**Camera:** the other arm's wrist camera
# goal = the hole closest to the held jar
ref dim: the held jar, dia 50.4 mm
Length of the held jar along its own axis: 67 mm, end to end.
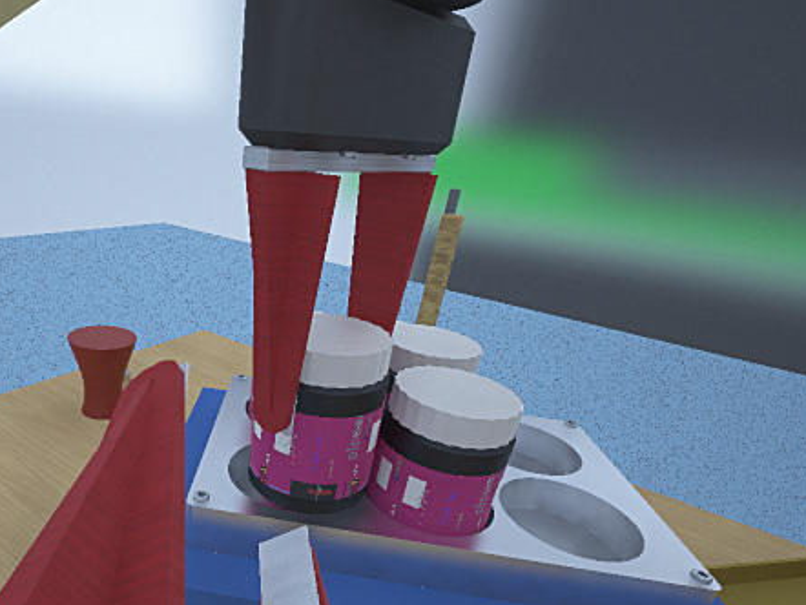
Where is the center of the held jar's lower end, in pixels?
[306, 479]
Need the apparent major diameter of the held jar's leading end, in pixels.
109 px
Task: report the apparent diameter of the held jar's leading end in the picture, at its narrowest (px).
61 px
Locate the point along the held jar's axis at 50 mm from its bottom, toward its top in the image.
[322, 373]
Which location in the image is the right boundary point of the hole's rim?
[353, 484]
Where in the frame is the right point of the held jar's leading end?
[360, 488]
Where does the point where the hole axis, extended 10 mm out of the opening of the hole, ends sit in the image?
[293, 453]
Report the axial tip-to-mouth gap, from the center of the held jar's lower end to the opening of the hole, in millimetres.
1 mm
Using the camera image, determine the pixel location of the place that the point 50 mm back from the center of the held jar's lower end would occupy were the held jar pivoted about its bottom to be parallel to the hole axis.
[325, 373]
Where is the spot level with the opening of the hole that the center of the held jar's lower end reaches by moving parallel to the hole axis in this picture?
[306, 481]
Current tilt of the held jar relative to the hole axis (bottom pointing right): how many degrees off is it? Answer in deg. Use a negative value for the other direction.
1
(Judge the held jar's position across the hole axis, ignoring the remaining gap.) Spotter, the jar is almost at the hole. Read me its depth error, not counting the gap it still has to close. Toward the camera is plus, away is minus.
+4 mm
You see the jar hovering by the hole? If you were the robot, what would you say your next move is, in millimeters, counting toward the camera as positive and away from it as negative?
-4 mm
